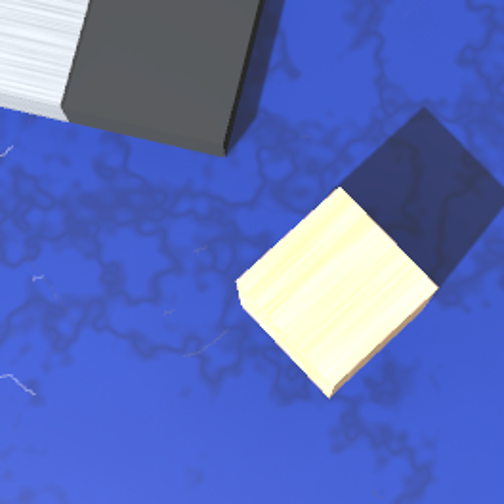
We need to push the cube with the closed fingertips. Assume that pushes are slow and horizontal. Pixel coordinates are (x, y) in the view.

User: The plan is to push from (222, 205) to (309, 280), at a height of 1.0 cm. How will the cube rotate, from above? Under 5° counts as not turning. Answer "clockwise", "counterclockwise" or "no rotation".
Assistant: no rotation
